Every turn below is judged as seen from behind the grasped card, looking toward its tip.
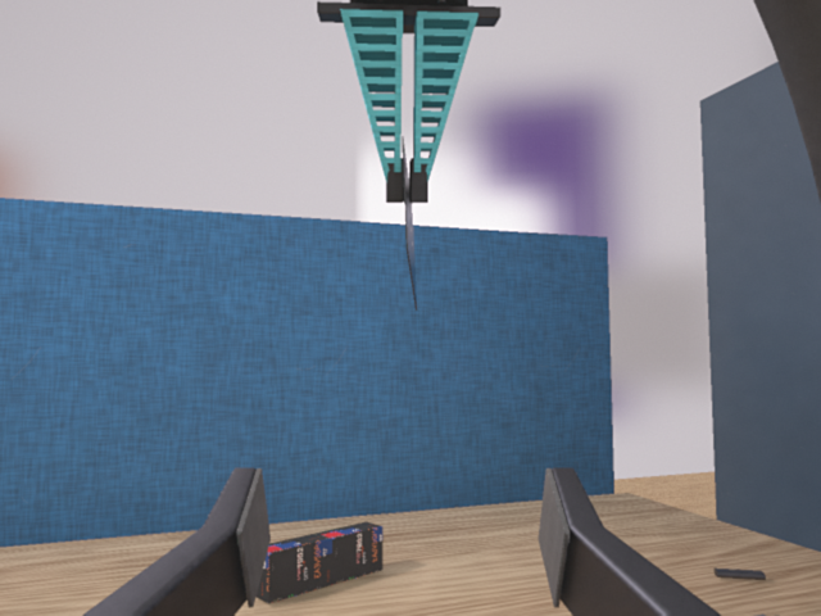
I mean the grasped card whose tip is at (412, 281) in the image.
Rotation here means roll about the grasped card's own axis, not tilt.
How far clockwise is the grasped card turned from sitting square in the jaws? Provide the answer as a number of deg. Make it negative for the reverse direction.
8
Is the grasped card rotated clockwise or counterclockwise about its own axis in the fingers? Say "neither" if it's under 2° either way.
Clockwise
